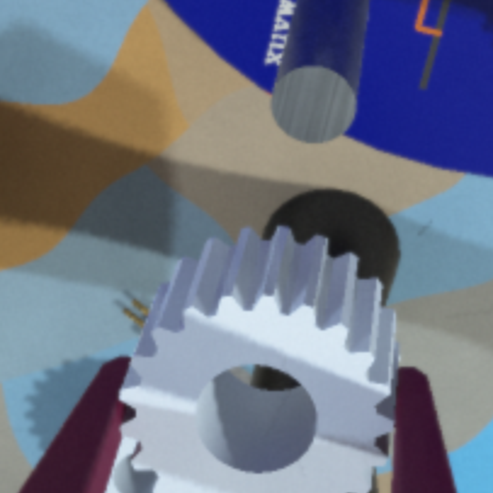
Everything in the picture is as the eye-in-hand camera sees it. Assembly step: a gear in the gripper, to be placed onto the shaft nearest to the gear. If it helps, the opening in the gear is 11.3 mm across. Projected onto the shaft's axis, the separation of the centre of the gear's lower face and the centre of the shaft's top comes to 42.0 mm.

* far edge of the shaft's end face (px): (306, 142)
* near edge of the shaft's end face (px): (320, 67)
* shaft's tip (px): (313, 105)
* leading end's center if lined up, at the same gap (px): (274, 309)
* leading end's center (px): (273, 341)
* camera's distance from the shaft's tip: 18.4 cm

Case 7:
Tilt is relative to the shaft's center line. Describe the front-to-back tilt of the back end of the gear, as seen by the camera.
Leaning toward the camera

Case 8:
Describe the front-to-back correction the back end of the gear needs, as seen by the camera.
Leaning away from the camera
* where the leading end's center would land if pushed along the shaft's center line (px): (312, 130)

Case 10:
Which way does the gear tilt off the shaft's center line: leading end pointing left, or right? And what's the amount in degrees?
right, 1 degree

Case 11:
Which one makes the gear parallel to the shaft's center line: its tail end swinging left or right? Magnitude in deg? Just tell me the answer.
right, 1 degree

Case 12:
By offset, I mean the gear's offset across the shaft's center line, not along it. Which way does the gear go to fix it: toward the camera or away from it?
Toward the camera, 4 mm.

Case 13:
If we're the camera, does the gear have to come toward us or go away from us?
toward us
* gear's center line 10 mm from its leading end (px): (258, 406)
